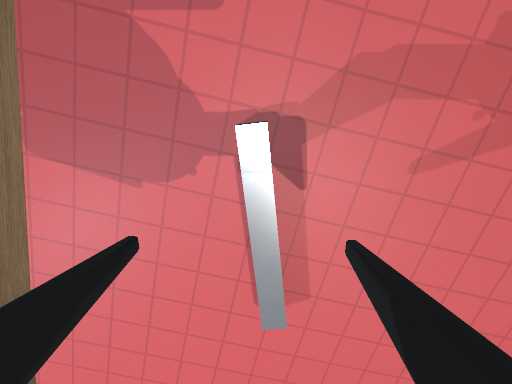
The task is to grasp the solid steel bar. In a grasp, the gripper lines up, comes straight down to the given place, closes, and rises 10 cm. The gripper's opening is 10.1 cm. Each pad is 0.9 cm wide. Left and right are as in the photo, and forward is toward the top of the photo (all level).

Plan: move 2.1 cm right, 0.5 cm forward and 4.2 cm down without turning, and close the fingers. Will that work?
Yes

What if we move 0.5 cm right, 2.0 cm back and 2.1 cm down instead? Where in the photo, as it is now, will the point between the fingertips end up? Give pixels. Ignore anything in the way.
(253, 256)

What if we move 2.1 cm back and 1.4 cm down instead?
(243, 264)

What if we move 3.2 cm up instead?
(233, 289)

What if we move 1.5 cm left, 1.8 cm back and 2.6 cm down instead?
(220, 248)

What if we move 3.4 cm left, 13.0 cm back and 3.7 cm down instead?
(205, 366)

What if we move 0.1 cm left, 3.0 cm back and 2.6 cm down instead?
(244, 265)
